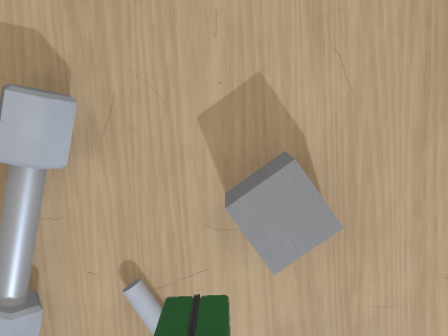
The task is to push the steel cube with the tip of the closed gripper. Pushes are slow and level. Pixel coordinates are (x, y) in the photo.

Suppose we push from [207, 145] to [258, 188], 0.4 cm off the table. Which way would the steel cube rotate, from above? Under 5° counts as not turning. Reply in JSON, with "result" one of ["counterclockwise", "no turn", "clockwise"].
{"result": "no turn"}
